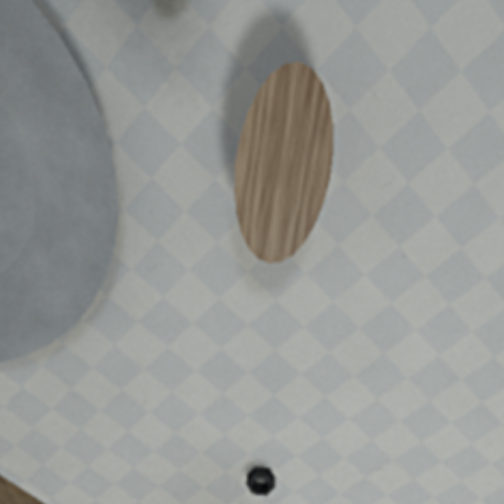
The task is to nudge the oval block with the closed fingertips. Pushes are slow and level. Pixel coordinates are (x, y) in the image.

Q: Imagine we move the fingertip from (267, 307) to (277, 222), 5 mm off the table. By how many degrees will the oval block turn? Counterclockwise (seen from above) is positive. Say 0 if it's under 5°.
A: 0
